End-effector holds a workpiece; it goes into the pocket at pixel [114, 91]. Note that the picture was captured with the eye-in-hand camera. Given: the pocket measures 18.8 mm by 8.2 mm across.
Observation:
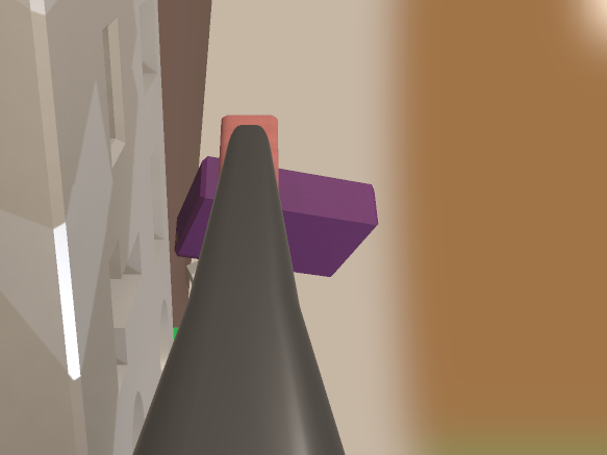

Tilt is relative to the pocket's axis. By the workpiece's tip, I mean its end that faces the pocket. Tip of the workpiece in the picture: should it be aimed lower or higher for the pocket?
lower
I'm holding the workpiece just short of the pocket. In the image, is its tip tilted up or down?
Up
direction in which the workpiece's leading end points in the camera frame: [-0.95, -0.19, -0.24]
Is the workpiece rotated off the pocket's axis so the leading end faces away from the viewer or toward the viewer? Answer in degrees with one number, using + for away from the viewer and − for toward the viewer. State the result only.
-15
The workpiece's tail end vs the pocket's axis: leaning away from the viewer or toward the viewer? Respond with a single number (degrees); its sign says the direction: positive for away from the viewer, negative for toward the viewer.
15
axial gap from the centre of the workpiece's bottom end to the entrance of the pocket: 12 mm
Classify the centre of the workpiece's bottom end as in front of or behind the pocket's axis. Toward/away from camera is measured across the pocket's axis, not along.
in front
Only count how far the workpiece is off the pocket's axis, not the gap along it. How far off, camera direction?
8 mm too close to the camera.
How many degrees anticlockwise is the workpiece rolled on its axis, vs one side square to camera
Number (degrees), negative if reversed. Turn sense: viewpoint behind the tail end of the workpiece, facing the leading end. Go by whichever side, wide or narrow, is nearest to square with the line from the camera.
-31
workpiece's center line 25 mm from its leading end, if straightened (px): (362, 207)
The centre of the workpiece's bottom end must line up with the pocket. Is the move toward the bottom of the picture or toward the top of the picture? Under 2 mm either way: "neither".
up
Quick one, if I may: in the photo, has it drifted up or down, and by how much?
Down, 17 mm
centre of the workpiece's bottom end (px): (187, 207)
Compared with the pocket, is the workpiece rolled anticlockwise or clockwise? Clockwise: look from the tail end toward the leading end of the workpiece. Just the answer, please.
anticlockwise
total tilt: 18°
